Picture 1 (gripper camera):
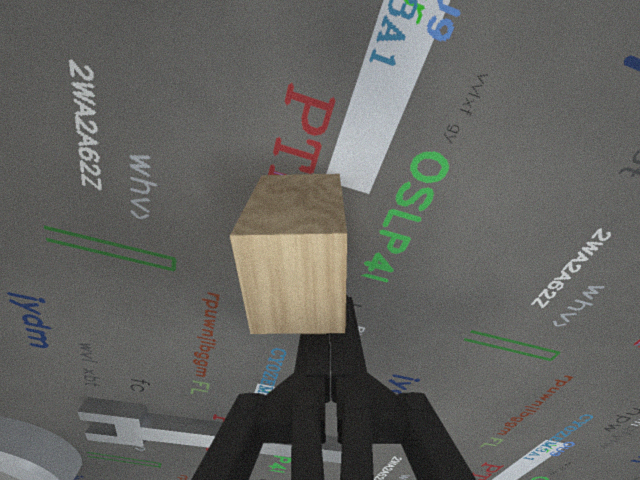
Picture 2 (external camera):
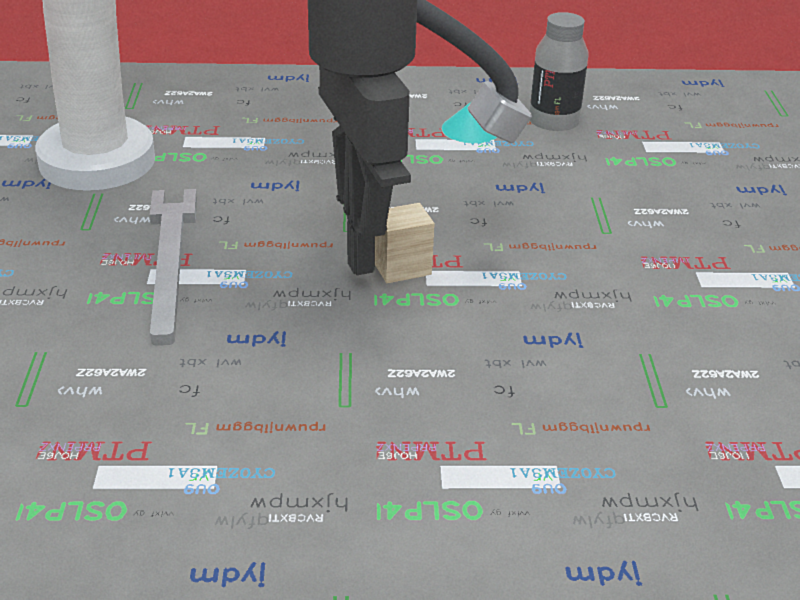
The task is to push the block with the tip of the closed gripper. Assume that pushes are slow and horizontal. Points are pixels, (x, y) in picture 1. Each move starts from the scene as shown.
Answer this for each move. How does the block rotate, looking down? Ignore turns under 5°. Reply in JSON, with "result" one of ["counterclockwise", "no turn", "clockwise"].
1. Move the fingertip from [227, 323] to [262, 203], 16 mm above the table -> {"result": "clockwise"}
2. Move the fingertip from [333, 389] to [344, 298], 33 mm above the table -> {"result": "counterclockwise"}
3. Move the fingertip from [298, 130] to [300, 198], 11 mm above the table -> {"result": "no turn"}
